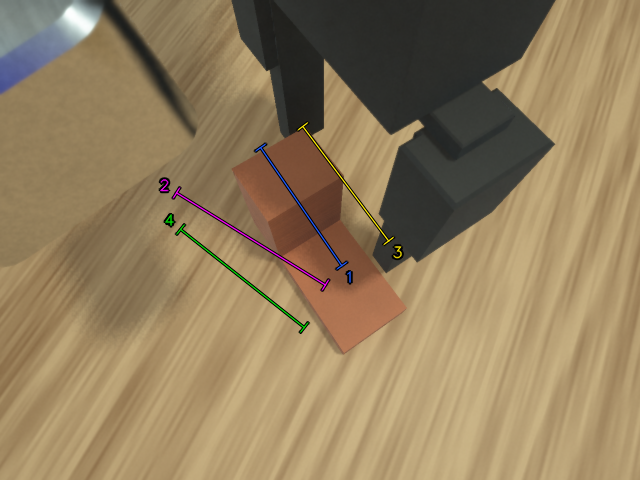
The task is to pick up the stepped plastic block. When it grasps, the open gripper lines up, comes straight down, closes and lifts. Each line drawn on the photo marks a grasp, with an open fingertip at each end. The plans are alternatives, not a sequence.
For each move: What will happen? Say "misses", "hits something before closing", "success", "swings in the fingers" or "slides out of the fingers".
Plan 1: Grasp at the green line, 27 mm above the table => misses
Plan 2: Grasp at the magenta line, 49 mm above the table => slides out of the fingers
